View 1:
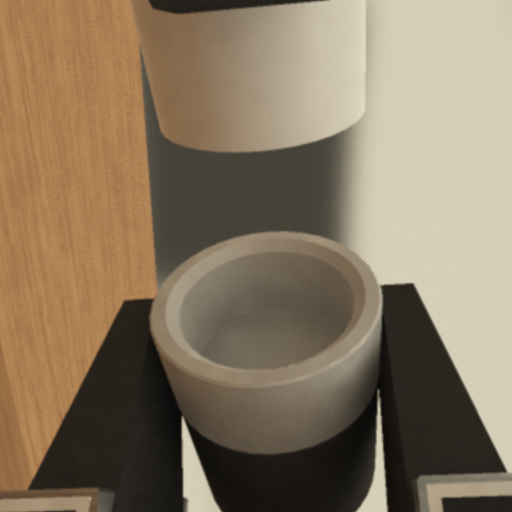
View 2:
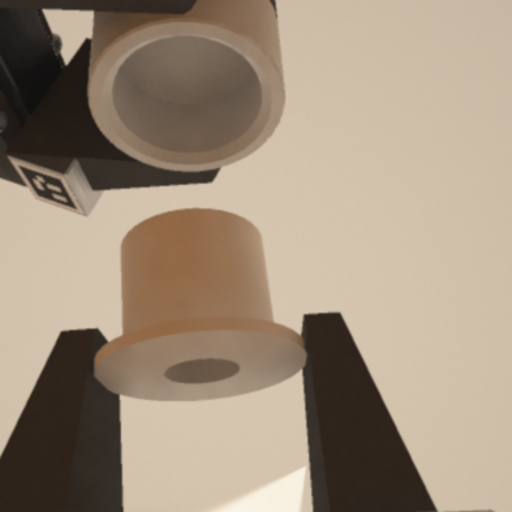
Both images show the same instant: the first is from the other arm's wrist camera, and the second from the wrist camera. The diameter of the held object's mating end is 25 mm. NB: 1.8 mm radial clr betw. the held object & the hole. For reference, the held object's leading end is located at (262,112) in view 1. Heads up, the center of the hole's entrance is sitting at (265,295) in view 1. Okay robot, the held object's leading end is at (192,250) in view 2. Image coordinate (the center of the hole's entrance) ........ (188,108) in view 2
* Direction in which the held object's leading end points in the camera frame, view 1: [0.08, 0.78, 0.62]
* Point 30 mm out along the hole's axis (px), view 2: (189,243)
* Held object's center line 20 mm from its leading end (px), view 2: (201,356)
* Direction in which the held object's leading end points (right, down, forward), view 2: [-0.10, -0.92, 0.38]
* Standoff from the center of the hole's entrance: 29 mm
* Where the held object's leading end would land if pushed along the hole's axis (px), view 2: (190,121)
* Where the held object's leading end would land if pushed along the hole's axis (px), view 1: (285,294)

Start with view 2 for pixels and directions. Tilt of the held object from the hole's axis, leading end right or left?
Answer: Left

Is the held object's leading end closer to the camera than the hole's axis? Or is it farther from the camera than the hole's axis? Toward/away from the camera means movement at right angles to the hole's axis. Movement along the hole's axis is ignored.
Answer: Farther

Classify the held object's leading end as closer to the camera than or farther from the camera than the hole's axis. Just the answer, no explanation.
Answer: Farther
